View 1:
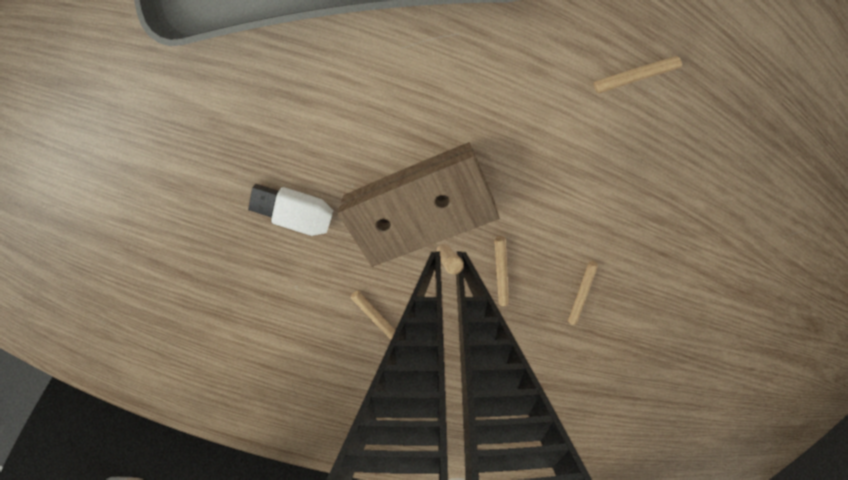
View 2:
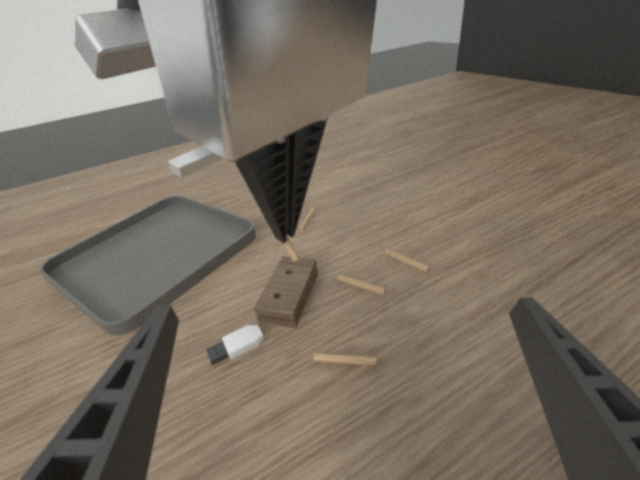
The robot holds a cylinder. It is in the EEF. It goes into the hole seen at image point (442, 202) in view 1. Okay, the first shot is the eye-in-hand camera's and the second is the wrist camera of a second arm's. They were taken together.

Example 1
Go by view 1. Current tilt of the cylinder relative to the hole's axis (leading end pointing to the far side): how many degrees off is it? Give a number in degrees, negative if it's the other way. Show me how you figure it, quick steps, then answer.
Leading end at x=443, y=250
30 mm back along its center line: x=450, y=260
If it were straight, that would be at x=447, y=305
The difference has a component of 36.3 px to the near side
At about 2.5 px/mm, that's 36.3 / 2.5 = 14.5 mm
Its back end leans asin(14.5 / 30) = 29° that way, so its leading end points to the far side
=> +29
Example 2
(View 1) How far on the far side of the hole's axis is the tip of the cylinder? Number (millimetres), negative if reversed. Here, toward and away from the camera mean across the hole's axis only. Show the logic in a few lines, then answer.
View 1: leading end at x=443, y=250, hole at x=442, y=202
View 2: leading end at x=296, y=259, hole at x=289, y=271
Let g be the gap along the axis, d the offset away from view 1's camera, and s the offset to the right in view 1
s ≈ -1.1 mm
In view 1 it looks 17.8 mm out along the axis: 0.49 g + 0.87 d + 0.01 s = 17.8
In view 2 it looks 7.3 mm out along the axis: 0.76 g - 0.46 d + 0.45 s = 7.3
Solving: g = 16.9 mm, d = 11.0 mm
=> +11.0
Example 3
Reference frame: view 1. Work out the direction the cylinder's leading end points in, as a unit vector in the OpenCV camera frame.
[-0.03, -0.08, 1.00]
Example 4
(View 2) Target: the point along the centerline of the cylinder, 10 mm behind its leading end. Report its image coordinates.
x=290, y=248
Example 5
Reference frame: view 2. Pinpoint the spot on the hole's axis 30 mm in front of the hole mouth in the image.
x=283, y=240
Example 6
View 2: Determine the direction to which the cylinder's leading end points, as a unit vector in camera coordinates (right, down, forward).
[0.45, 0.87, 0.22]
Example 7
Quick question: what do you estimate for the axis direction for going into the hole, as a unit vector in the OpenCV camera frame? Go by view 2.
[0.10, 0.80, 0.59]
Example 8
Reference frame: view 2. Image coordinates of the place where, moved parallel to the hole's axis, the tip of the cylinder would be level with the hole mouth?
x=299, y=277
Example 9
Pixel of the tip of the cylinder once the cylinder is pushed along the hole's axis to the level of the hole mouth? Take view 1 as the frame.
x=441, y=226
